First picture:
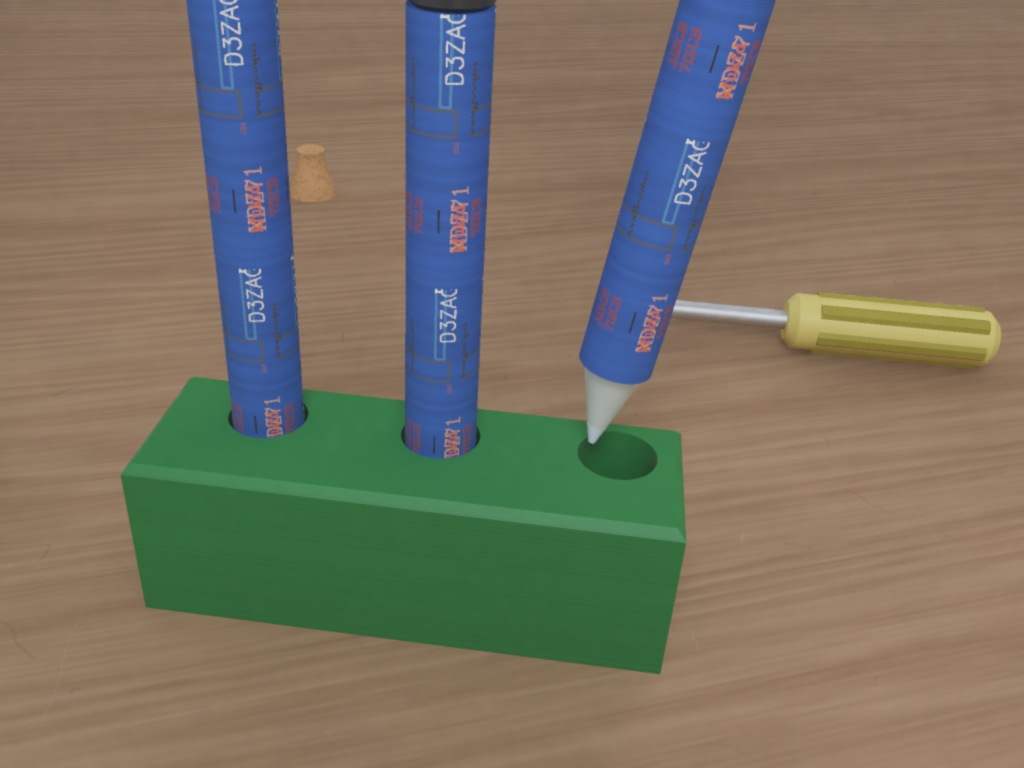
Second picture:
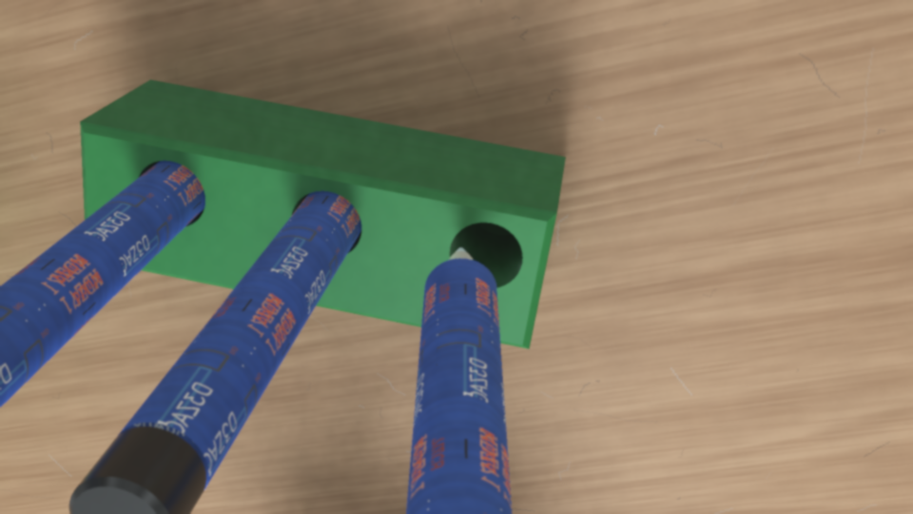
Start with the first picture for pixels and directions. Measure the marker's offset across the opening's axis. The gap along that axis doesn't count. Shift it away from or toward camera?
Toward
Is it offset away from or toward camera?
Away
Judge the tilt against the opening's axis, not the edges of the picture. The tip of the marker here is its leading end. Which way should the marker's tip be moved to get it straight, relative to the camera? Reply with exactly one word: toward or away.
away
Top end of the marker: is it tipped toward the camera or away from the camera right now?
away
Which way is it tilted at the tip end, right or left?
left
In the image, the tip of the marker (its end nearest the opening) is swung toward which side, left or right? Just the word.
left
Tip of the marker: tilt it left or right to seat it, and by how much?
Right by 8°
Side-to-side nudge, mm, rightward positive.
6.2 mm
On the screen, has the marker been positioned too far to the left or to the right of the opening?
It has been positioned too far to the left.
